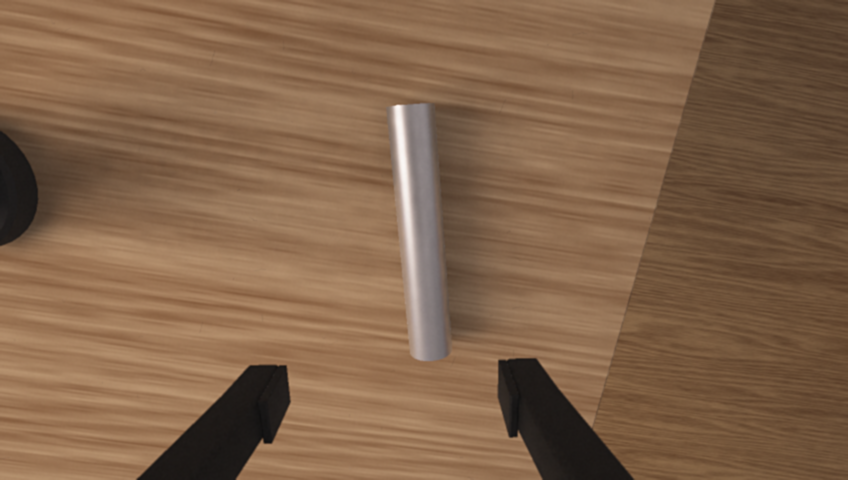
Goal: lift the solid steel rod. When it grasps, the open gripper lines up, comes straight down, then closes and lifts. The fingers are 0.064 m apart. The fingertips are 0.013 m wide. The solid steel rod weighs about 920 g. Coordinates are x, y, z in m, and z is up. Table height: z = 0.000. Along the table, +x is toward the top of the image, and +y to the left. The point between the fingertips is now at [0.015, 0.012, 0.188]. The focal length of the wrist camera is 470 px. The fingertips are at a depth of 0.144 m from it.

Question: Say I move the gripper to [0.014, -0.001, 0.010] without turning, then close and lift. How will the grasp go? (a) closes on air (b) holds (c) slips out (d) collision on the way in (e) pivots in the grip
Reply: b

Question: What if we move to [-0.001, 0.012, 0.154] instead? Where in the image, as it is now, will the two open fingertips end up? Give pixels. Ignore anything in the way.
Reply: [315, 372] and [481, 368]

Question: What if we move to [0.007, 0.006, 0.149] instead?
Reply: [333, 347] and [497, 342]
